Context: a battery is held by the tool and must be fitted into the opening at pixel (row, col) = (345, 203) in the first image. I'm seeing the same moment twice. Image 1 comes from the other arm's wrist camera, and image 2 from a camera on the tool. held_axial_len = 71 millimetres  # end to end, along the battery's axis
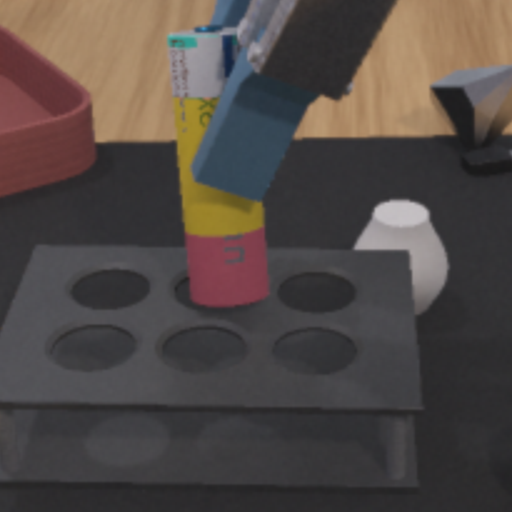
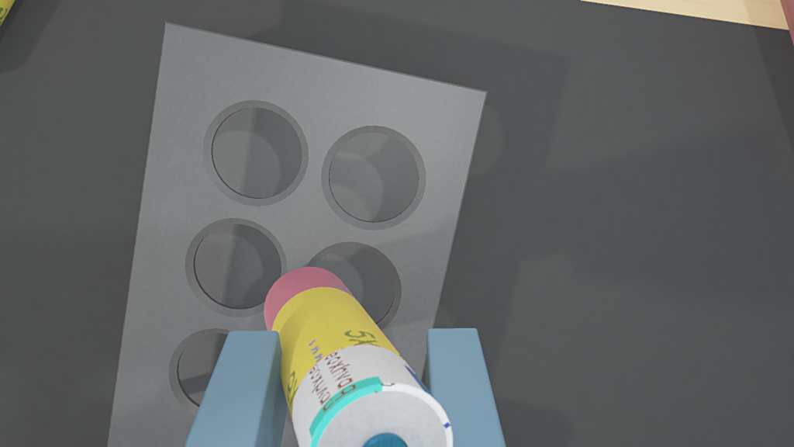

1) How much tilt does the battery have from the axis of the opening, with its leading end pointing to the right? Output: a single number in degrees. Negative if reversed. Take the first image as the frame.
2.3
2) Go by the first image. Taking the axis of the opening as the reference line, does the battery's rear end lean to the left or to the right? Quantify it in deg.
Left, 2.3°
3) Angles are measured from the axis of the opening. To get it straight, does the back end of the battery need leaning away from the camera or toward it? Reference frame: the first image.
Toward the camera
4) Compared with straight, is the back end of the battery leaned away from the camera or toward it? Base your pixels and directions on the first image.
Away from the camera
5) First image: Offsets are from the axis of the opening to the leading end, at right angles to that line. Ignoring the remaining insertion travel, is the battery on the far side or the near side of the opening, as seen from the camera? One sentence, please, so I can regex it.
It is on the far side.
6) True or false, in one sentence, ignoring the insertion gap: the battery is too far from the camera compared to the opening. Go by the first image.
True, it is too far from the camera.
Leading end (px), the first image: (230, 296)
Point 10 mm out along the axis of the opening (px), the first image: (202, 312)
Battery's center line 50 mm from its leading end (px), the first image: (214, 110)
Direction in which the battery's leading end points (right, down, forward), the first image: [0.06, 0.96, 0.28]
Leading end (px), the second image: (307, 308)
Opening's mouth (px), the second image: (236, 268)
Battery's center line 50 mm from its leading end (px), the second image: (351, 395)
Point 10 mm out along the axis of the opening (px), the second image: (225, 279)
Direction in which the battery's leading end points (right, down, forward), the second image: [-0.28, -0.16, 0.95]
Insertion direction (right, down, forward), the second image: [0.00, -0.18, 0.98]
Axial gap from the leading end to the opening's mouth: 3 mm
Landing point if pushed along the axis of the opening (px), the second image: (309, 304)
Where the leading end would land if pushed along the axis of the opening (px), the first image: (230, 305)
